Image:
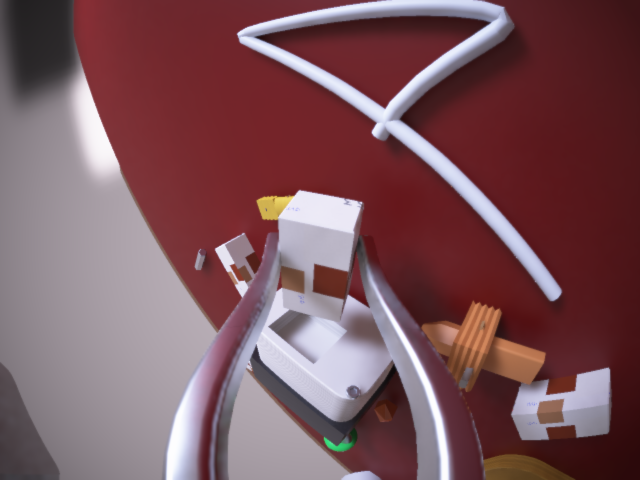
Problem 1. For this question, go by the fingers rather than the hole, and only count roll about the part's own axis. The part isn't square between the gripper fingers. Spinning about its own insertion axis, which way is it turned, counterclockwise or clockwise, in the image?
clockwise
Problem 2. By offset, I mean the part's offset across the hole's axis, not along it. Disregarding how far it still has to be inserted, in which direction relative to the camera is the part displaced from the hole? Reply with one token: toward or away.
away
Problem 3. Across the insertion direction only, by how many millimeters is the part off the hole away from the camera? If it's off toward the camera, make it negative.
+1.4 mm
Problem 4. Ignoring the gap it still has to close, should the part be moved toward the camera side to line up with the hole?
Yes
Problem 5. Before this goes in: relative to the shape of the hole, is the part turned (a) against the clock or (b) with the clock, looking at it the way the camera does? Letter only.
a
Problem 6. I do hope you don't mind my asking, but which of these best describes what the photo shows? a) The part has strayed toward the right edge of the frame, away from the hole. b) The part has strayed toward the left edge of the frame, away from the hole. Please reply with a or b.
a
